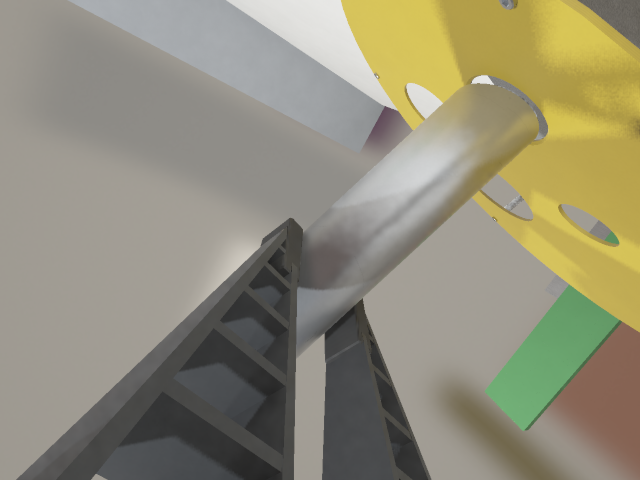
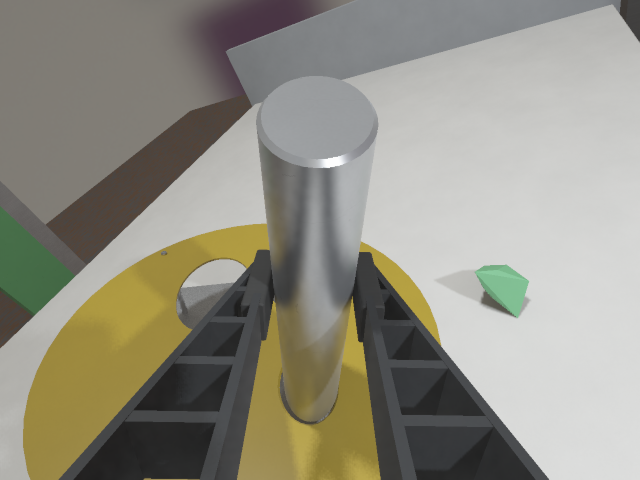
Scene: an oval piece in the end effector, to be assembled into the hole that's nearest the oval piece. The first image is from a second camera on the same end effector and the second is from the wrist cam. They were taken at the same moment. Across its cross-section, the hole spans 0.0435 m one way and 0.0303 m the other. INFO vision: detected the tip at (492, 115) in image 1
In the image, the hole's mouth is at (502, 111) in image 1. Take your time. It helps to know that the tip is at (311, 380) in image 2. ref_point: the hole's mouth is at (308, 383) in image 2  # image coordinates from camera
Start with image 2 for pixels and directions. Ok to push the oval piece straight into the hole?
No. Swing the oval piece's back end 3° to the left and 11° away from the viewer, pivoting on its tip. Turn it 7° anticlockwise, as seen from its back end. Move the oval piece 1.9 mm to the left and 1.2 mm away from the viewer. Then slide it straight in.
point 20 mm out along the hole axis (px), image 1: (457, 150)
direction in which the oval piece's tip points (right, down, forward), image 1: [0.74, -0.68, 0.00]
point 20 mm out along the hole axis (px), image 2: (305, 359)
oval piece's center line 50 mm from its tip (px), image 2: (312, 331)
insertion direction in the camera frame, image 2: [0.04, 0.81, 0.58]
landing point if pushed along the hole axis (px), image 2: (311, 384)
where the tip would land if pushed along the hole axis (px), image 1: (501, 107)
